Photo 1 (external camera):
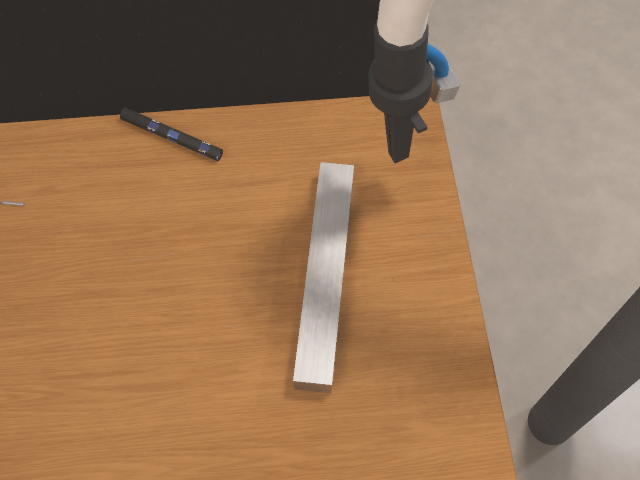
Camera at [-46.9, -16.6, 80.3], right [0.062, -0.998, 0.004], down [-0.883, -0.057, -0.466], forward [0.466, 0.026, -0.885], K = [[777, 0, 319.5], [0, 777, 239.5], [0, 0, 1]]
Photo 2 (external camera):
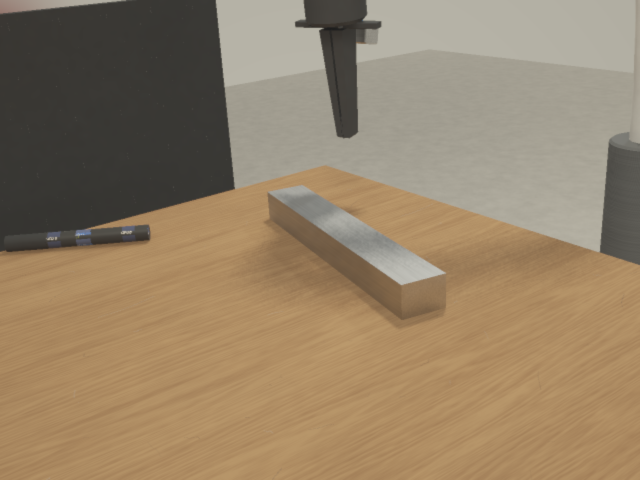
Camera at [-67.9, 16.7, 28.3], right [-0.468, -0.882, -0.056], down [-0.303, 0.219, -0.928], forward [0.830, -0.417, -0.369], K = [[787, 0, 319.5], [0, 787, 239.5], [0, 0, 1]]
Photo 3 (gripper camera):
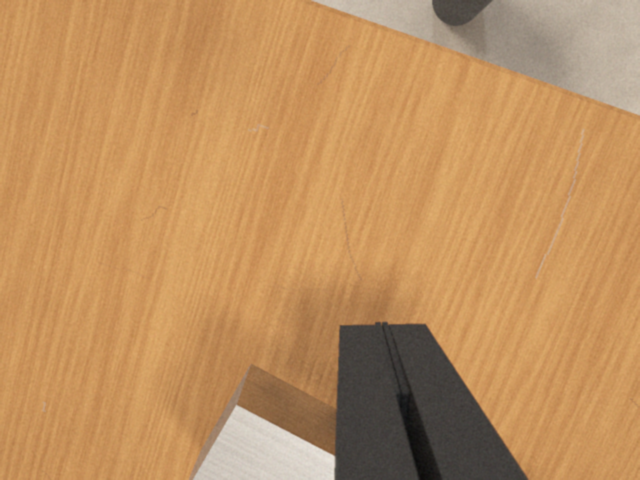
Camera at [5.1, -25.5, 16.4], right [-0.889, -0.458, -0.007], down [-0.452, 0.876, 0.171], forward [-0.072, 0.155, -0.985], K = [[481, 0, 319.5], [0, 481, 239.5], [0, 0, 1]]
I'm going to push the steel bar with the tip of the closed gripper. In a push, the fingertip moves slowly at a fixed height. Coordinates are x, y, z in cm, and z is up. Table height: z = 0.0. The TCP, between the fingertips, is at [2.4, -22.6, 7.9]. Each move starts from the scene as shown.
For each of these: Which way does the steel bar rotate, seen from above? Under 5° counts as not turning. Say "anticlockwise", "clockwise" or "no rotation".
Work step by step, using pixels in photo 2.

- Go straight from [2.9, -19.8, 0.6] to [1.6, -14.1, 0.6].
Center of mass: [344, 241]
Path: [325, 205] to [282, 219]
Looking along the push, its line passes 10.9 cm right of the center of mass.
Pushing on the right turns it counterclockwise.
Answer: anticlockwise

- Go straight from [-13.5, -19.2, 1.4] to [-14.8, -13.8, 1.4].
Center of mass: [344, 241]
Path: [405, 247] to [361, 265]
Looking along the push, its line passes 5.0 cm left of the center of mass.
Pushing on the left turns it clockwise.
Answer: clockwise

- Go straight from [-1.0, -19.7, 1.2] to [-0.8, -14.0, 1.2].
Center of mass: [344, 241]
Path: [342, 209] to [291, 220]
Looking along the push, its line passes 8.5 cm right of the center of mass.
Pushing on the right turns it counterclockwise.
Answer: anticlockwise

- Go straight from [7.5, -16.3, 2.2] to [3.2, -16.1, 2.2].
Center of mass: [344, 241]
Path: [276, 186] to [292, 196]
Looking along the push, its line passes 0.4 cm left of the center of mass.
That leaves almost no lever to turn it.
Answer: no rotation
